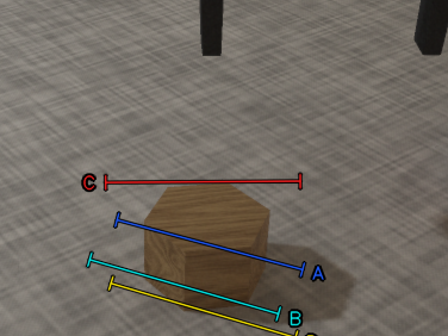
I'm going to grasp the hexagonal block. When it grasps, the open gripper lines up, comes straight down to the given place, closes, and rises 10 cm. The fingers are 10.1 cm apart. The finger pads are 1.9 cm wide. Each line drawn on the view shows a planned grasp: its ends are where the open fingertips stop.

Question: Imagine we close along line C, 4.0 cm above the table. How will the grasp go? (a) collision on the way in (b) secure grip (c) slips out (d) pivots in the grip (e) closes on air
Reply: e
